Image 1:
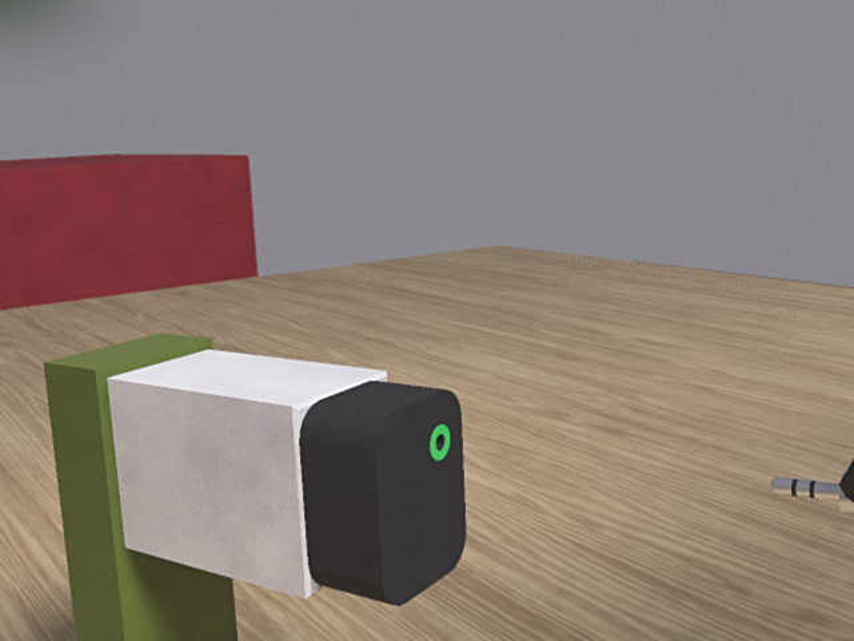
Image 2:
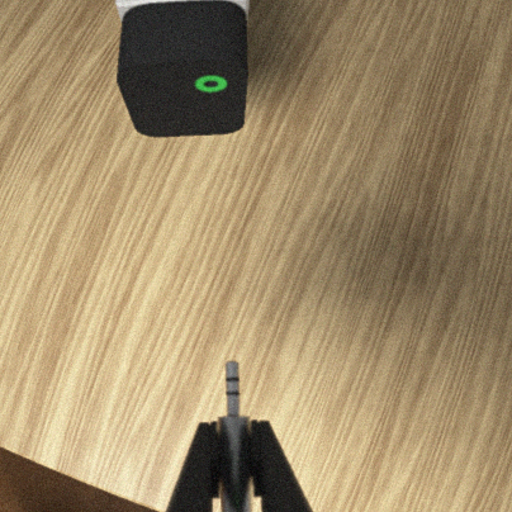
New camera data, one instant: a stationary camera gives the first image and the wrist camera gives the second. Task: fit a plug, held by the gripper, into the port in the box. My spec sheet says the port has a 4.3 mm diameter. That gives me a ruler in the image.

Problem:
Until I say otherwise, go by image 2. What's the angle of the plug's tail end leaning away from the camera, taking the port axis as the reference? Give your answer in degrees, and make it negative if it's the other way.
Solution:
-3

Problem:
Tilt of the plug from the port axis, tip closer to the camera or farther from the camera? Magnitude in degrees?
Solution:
3° farther
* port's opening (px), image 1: [440, 442]
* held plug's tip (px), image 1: [772, 485]
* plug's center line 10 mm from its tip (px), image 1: [823, 490]
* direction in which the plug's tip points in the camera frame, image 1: [-0.82, -0.01, 0.57]
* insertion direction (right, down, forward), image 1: [-0.83, -0.07, 0.56]
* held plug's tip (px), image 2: [231, 360]
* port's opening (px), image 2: [211, 83]
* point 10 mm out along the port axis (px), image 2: [211, 113]
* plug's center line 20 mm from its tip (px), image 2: [234, 439]
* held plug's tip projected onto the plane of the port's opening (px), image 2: [226, 82]
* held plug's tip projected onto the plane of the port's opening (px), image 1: [449, 435]
